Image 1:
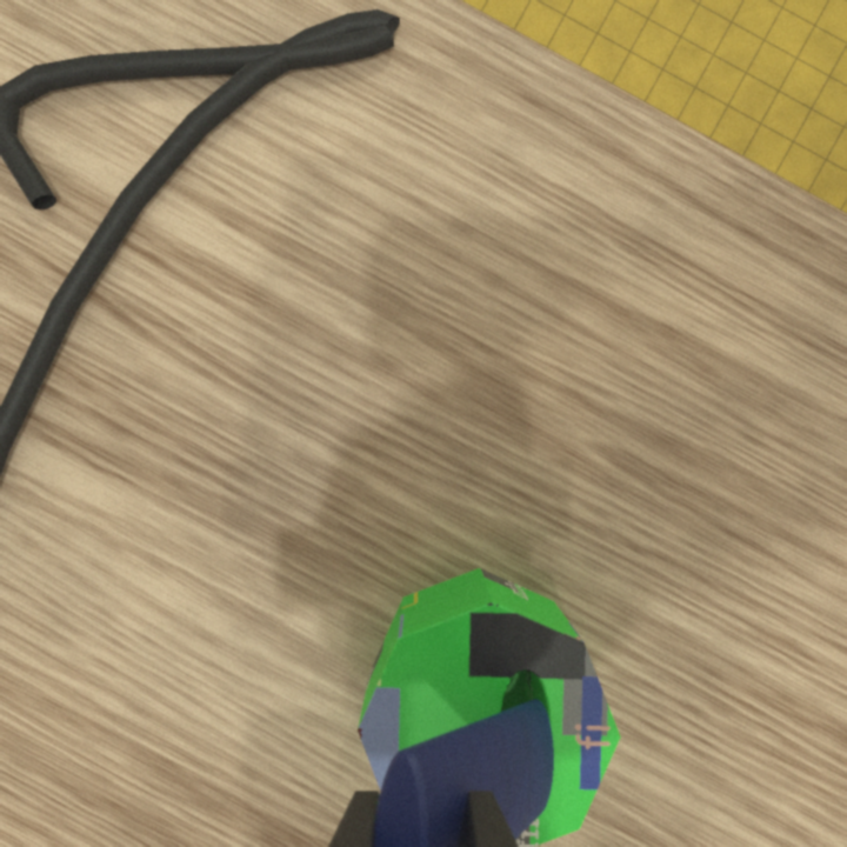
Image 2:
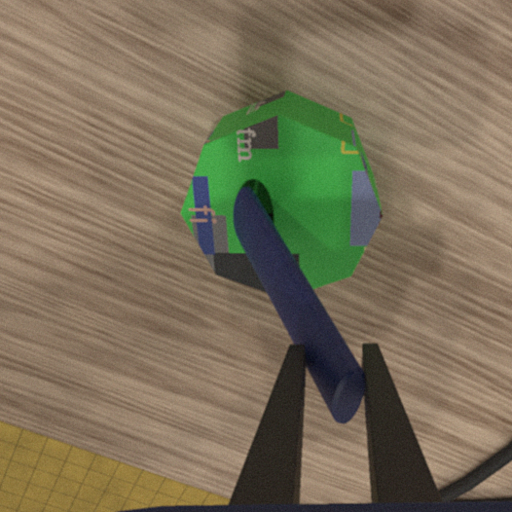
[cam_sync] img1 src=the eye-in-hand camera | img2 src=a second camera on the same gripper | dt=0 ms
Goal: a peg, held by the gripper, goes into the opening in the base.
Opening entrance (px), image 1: (524, 727)
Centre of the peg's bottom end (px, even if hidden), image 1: (536, 755)
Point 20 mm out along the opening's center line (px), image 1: (543, 783)
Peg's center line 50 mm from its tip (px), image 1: (438, 821)
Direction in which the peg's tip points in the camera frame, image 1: [0.45, 0.30, 0.84]
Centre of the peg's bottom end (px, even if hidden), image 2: (245, 215)
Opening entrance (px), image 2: (255, 220)
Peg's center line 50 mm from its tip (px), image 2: (324, 354)
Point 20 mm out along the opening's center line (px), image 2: (245, 253)
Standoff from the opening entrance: 4.6 mm
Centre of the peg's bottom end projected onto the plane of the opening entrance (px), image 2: (247, 209)
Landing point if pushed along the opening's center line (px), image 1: (532, 743)
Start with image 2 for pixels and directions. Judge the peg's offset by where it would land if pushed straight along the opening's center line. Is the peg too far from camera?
No
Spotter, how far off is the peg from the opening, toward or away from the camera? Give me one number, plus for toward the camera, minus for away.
+2.8 mm
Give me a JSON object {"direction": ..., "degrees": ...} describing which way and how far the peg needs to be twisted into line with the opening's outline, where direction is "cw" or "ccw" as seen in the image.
{"direction": "cw", "degrees": 2}
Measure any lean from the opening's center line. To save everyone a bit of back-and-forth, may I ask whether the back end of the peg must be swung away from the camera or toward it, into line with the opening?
Toward
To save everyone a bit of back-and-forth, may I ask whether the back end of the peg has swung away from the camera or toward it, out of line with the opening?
Away
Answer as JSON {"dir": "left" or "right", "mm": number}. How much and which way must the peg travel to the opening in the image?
{"dir": "right", "mm": 2.9}
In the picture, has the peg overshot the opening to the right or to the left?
It has overshot to the left.
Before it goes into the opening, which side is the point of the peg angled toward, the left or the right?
It's angled toward the left.
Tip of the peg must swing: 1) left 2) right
2
